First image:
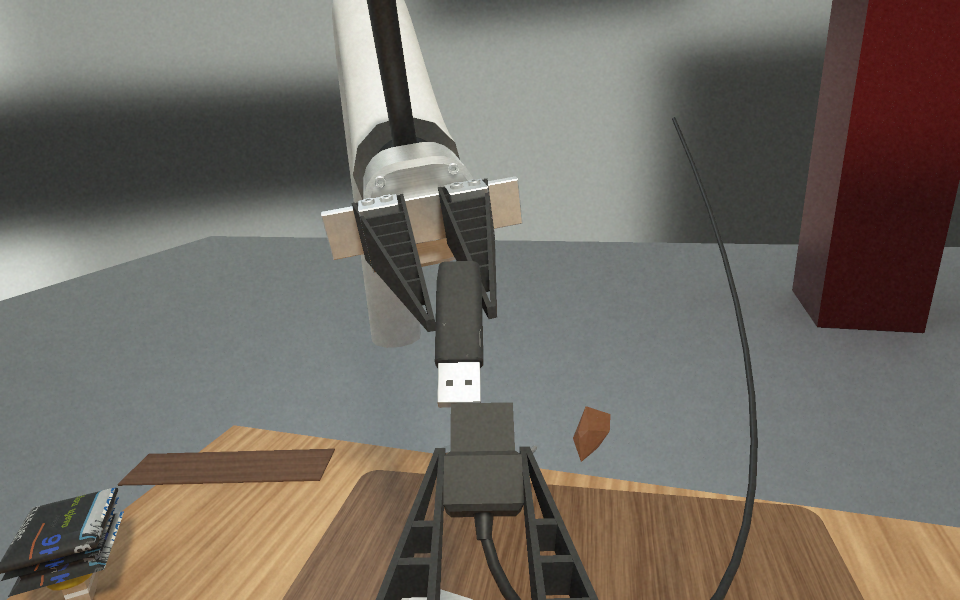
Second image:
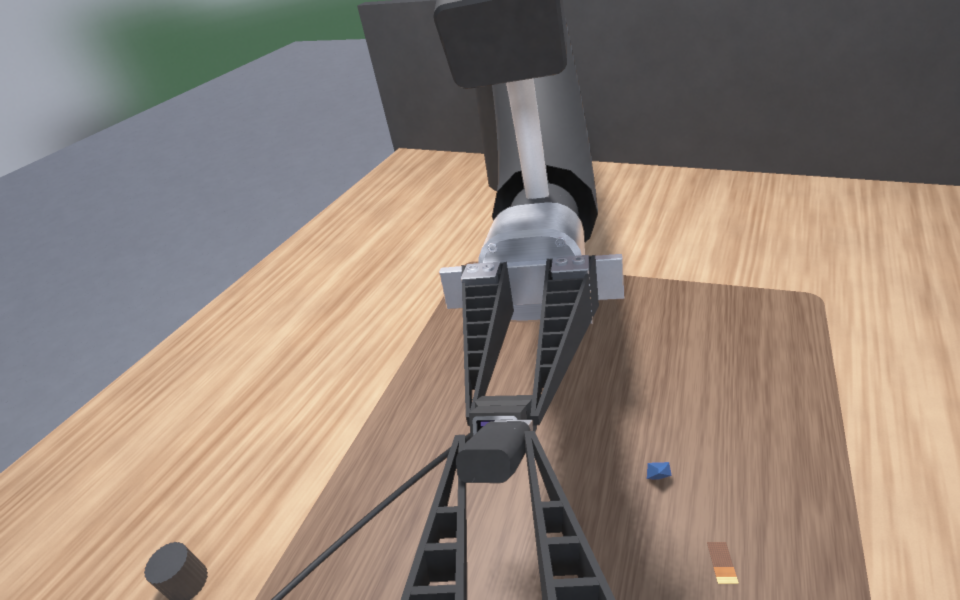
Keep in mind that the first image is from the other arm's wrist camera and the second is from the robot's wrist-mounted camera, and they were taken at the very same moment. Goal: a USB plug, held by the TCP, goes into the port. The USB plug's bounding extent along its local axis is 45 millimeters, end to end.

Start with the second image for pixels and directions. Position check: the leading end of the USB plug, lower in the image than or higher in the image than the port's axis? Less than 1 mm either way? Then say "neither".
neither
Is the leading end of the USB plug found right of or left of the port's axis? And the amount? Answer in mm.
6.2 mm right
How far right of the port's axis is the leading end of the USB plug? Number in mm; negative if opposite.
6.2
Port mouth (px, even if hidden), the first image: [481, 408]
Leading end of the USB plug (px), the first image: [459, 405]
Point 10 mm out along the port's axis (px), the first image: [481, 374]
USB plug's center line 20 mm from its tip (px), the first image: [459, 339]
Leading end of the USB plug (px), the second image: [513, 427]
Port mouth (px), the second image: [495, 427]
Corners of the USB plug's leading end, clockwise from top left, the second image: [494, 420], [532, 419], [533, 434], [495, 434]
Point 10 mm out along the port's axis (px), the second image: [488, 434]
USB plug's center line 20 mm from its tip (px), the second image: [502, 441]
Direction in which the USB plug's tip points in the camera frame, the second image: [0.22, 0.03, 0.98]
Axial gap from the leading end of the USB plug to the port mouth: 1.0 mm
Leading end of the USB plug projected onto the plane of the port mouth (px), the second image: [514, 426]
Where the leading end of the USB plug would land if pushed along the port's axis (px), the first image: [459, 408]
